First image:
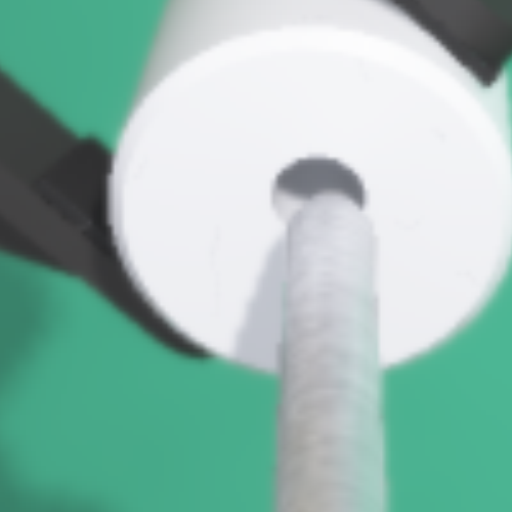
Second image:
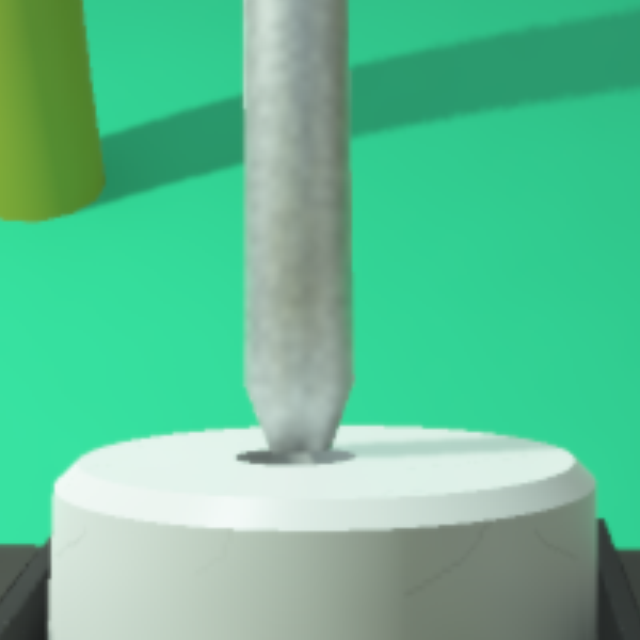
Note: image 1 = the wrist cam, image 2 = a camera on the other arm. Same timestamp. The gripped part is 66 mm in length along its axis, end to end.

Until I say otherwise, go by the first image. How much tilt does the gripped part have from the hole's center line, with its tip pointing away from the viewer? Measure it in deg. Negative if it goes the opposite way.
0.4
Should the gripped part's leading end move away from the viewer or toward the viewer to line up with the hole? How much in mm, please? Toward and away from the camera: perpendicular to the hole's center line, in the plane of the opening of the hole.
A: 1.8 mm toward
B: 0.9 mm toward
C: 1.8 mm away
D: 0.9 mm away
B
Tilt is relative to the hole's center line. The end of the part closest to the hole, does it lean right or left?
It leans left.
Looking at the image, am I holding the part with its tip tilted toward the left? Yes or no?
Yes
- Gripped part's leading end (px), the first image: (329, 210)
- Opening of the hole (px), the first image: (318, 197)
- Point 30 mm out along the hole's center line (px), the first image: (295, 422)
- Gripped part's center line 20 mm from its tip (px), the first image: (329, 349)
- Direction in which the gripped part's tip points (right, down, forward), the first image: [0.00, -0.70, 0.72]
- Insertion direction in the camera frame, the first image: [0.05, -0.70, 0.71]
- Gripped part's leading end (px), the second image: (300, 449)
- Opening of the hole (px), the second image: (295, 456)
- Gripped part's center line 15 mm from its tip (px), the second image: (298, 218)
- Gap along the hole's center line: 0.2 mm
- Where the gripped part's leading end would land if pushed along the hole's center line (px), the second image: (300, 453)
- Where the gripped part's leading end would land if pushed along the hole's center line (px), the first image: (330, 208)
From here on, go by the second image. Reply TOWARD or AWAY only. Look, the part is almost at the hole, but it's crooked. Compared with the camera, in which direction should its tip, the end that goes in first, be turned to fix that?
AWAY
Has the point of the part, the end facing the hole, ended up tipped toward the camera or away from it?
Toward the camera
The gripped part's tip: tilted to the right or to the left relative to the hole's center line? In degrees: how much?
1.5 deg right
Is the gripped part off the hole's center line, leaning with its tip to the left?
No
